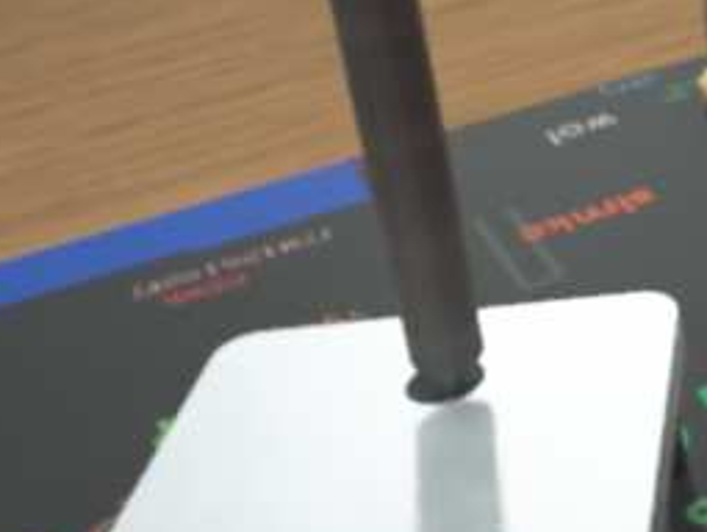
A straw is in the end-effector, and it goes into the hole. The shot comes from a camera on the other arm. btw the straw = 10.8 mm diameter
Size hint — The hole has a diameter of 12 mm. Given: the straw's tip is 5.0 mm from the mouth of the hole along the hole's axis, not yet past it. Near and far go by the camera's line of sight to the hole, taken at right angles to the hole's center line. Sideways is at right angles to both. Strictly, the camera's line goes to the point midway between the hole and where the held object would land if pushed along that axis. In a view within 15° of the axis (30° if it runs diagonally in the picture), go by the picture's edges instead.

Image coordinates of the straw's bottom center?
[447, 353]

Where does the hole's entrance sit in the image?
[445, 381]

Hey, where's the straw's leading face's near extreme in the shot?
[452, 373]

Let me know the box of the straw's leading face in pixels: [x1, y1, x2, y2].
[408, 331, 485, 375]

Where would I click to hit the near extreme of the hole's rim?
[451, 403]

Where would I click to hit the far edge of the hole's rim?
[439, 360]

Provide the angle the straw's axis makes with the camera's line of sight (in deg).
57

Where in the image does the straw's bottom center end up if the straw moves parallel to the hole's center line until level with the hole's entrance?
[455, 382]

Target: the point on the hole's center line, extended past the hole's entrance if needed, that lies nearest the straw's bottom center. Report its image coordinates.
[437, 352]

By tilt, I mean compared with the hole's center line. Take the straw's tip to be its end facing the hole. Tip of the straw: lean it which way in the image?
Right

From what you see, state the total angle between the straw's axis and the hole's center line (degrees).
4
